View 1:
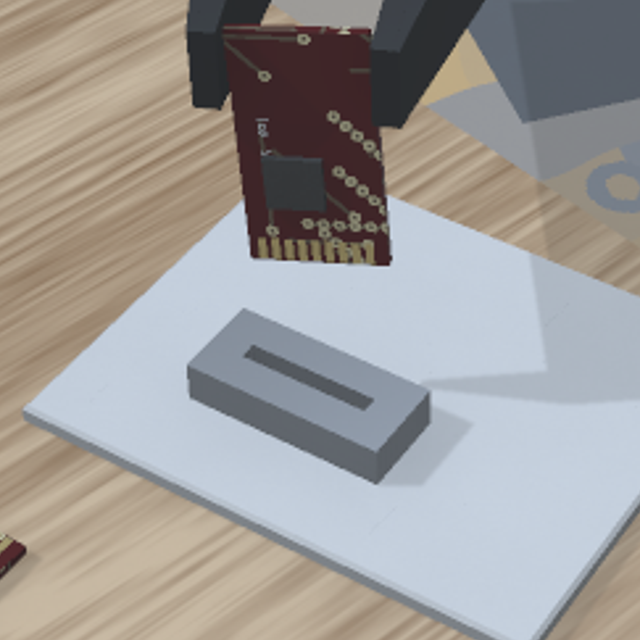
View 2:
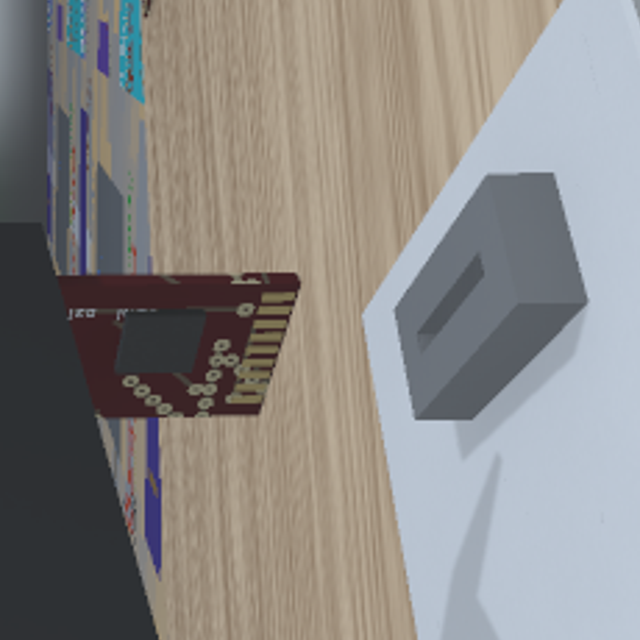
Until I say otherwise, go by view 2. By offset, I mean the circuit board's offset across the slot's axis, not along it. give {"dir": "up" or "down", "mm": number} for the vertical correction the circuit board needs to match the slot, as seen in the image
{"dir": "up", "mm": 4.4}
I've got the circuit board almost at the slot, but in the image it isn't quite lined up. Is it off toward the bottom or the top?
bottom
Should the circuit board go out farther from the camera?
Yes
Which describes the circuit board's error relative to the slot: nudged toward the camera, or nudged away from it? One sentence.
It's nudged toward the camera.
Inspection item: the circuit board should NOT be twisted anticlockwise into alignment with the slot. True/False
True
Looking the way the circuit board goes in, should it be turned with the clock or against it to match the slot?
With it
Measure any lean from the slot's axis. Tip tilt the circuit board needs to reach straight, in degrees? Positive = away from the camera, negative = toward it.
-7°
